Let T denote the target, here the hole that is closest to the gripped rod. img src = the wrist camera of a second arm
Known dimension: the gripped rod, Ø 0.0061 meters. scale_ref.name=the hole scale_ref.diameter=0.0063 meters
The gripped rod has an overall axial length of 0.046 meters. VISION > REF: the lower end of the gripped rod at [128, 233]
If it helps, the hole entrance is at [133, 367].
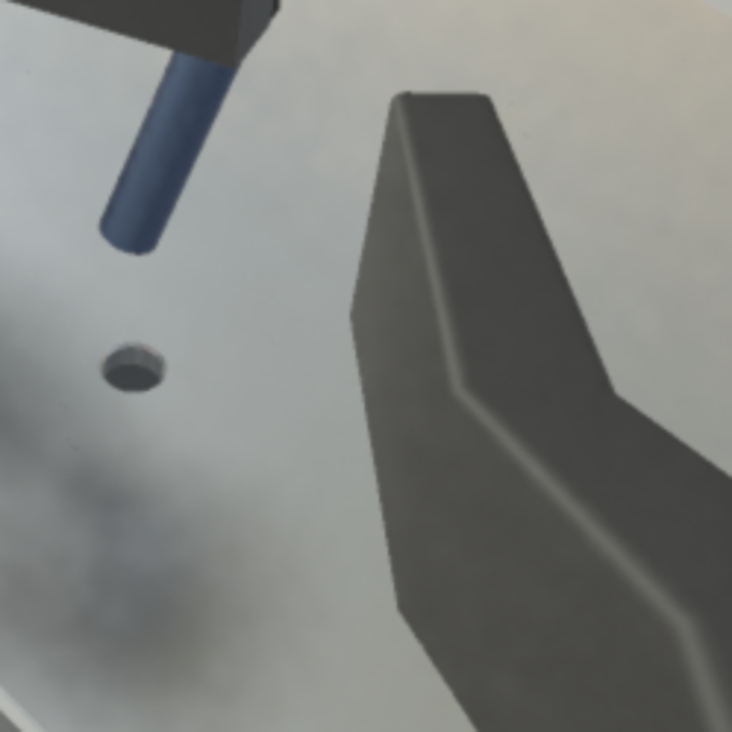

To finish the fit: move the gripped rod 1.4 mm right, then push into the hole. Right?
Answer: No. Tilt the gripped rod's back end 16° left and 5° toward the camera, pivoting on its lower end. Then make that move, and guide it straight in.
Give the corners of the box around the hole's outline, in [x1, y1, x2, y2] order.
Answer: [102, 344, 163, 390]
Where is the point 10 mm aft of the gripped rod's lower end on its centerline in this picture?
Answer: [163, 154]
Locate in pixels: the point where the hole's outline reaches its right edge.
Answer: [163, 369]
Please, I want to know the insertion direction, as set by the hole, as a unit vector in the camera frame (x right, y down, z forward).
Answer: [0.01, 0.70, 0.71]
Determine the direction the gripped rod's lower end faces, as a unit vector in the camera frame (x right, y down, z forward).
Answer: [-0.28, 0.72, 0.64]
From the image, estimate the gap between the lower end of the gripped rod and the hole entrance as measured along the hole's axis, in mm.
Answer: 19.0 mm
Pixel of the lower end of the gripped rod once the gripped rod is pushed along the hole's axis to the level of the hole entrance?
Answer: [119, 365]
